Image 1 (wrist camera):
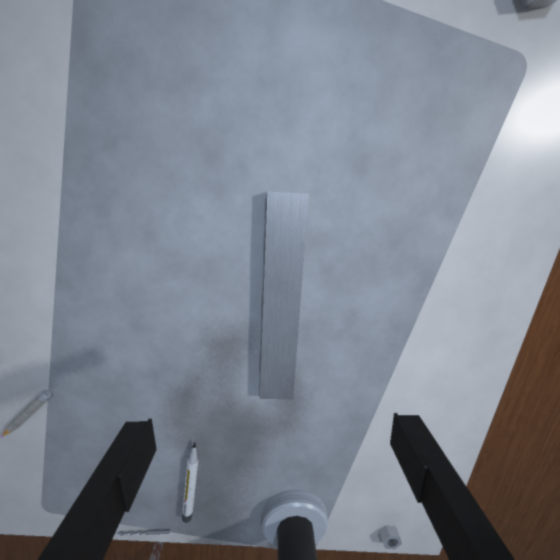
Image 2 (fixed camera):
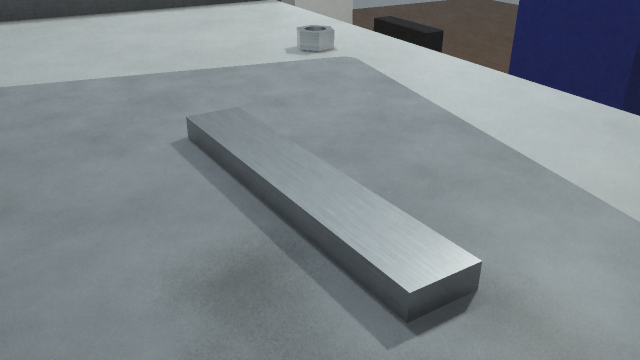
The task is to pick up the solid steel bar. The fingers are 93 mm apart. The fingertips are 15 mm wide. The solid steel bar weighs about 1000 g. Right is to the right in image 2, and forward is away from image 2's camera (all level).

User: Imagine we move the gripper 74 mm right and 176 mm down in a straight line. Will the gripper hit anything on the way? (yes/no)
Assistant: no
